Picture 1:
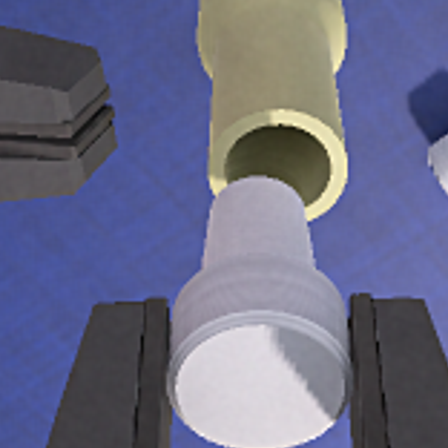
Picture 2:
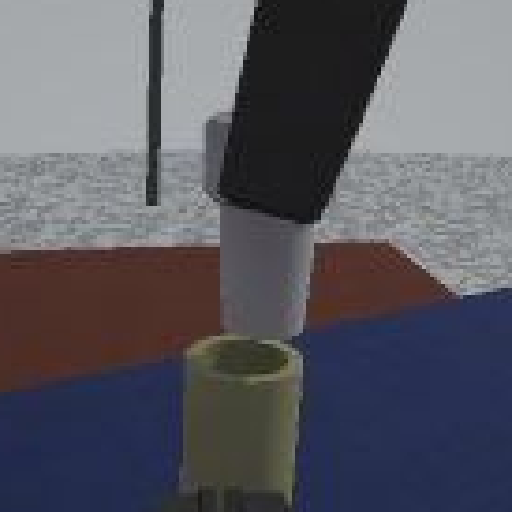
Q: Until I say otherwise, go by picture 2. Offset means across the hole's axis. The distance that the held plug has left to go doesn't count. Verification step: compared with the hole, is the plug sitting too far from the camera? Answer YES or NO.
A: NO
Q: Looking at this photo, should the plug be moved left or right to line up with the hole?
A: It should be moved left.
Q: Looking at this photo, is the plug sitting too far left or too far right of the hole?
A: It's sitting too far right.
